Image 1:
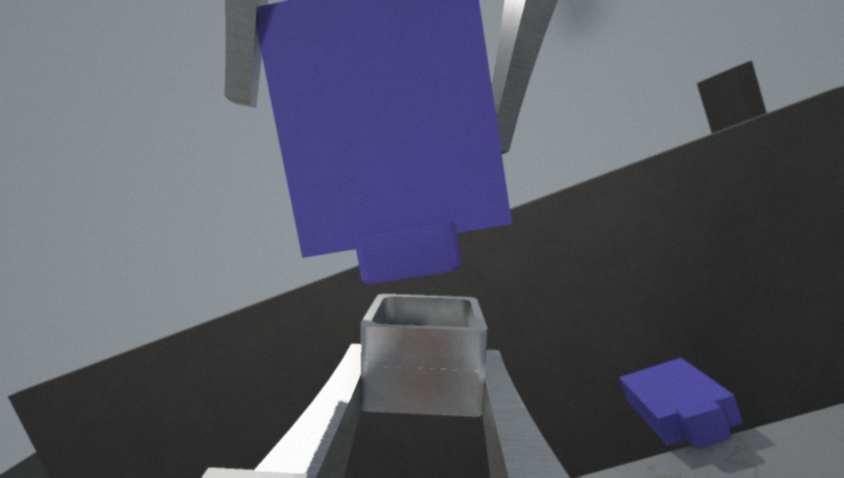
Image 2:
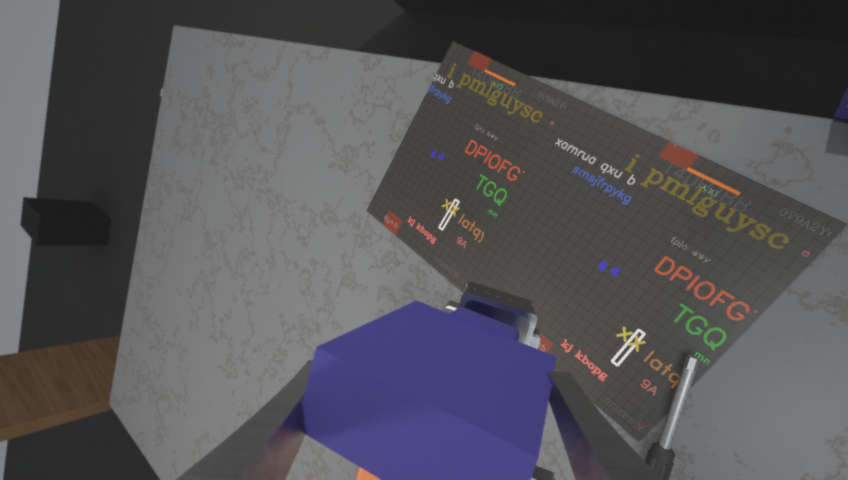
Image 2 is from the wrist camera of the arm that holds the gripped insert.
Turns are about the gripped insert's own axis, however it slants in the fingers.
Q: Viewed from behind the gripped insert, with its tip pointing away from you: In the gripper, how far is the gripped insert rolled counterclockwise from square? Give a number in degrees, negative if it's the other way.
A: -15.4
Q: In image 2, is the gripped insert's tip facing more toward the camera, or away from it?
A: Away
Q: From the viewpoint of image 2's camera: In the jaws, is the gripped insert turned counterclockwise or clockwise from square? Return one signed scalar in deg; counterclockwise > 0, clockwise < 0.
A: -15.4
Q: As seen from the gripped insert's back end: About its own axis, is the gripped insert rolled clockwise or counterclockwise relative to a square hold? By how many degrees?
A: Clockwise, 15.4°
